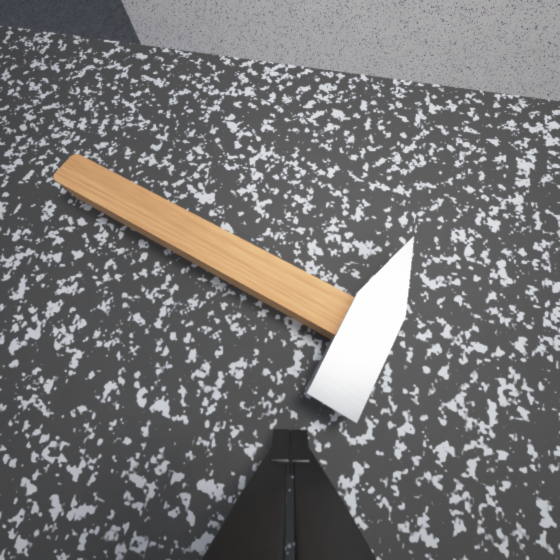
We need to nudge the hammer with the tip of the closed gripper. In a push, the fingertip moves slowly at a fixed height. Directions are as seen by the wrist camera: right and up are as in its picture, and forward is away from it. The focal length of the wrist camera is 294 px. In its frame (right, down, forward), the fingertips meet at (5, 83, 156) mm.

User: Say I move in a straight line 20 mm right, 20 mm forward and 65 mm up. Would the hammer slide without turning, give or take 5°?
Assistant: No.
